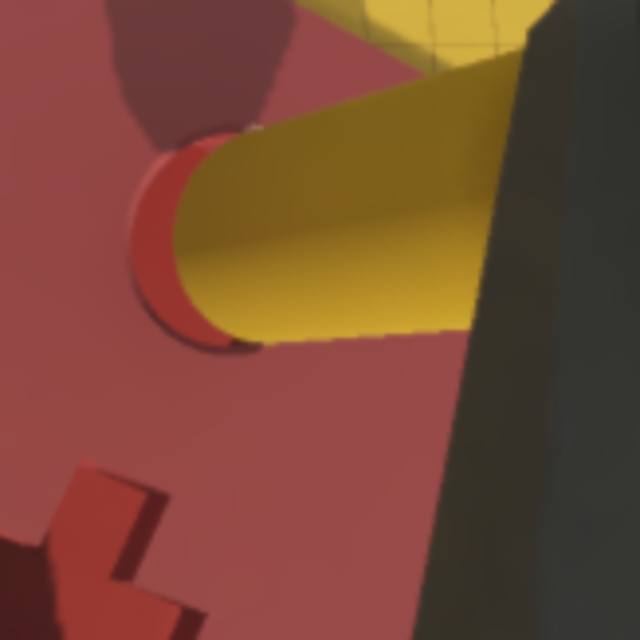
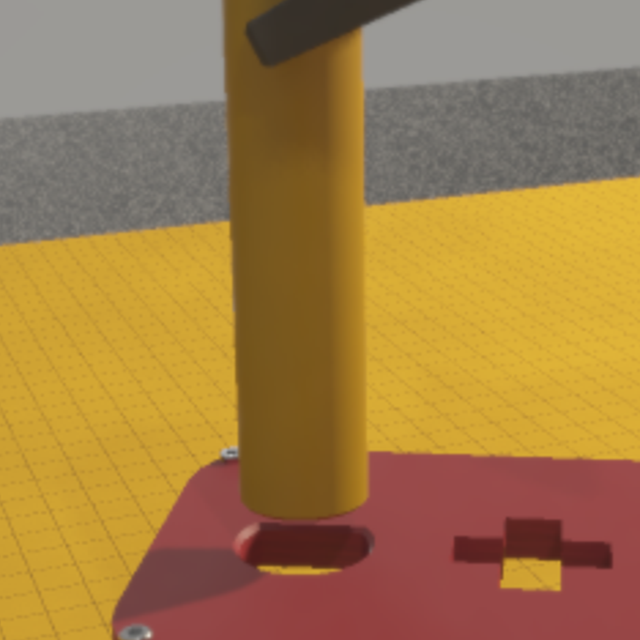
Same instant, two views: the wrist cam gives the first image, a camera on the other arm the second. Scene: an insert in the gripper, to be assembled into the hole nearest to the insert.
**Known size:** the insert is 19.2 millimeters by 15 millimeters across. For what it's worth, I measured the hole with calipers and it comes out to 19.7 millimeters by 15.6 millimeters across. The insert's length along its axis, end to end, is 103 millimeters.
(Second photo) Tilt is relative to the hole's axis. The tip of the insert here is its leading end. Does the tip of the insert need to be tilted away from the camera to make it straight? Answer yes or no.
yes
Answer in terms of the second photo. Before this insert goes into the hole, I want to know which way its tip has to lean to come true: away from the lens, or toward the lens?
Away from the lens
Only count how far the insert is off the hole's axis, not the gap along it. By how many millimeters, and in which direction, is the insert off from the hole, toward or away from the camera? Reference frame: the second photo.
0.8 mm away from the camera
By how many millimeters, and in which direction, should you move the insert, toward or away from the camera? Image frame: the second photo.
0.8 mm toward the camera
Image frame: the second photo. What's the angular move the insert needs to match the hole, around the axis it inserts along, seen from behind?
4.1 degrees clockwise
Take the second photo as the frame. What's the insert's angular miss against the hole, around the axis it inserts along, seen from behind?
4.1 degrees counterclockwise
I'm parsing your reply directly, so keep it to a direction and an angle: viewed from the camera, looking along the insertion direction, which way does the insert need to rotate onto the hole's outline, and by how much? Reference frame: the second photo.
clockwise 4.1°
